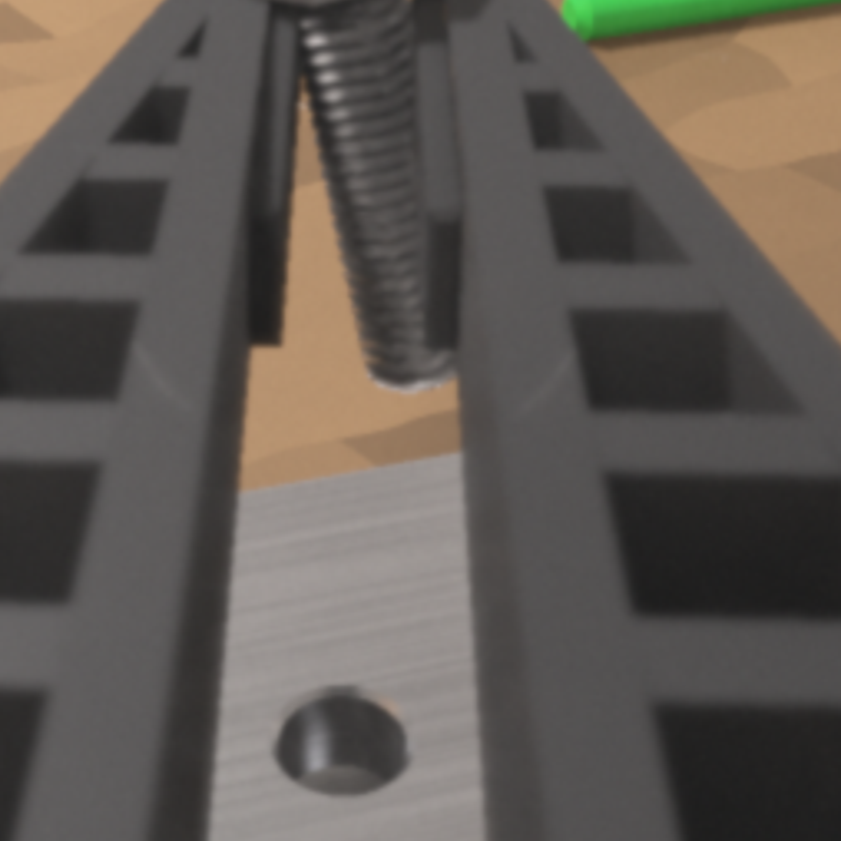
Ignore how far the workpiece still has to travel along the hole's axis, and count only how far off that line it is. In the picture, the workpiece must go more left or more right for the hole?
More left

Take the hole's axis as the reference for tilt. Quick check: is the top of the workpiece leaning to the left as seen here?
Yes.

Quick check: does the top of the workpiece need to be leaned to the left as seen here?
No.

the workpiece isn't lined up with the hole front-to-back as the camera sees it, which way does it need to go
forward, toward the camera
